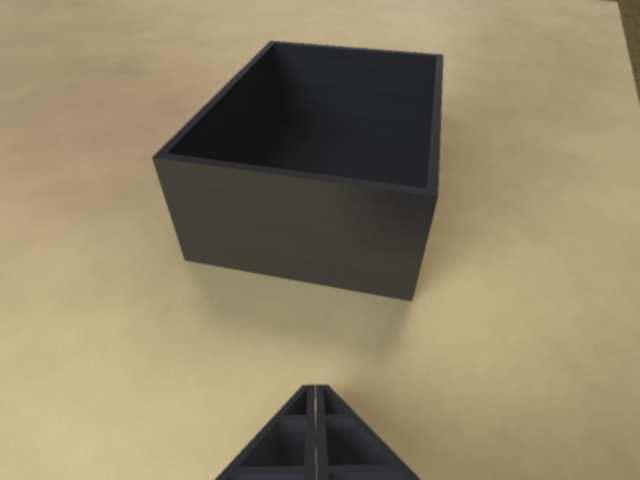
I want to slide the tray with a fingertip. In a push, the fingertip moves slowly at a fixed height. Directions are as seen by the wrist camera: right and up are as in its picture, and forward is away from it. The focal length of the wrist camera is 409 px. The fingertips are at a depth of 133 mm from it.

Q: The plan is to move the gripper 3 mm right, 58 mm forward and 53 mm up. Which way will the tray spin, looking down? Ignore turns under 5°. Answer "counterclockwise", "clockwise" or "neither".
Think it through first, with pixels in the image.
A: The push goes from [315, 409] to [323, 243].
In the image, it goes mostly up.
The center of mass is at [327, 158]. Projected to the push's height, it's at [327, 175].
The push's line passes through the center of mass.
Pushing up, through the center of mass, slides it with almost no turn.
Answer: neither

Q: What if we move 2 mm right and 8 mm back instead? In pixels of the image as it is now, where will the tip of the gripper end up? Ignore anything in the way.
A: [323, 420]

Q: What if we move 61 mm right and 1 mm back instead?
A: [505, 411]

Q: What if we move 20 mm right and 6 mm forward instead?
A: [375, 402]

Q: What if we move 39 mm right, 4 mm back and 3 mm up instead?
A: [437, 405]
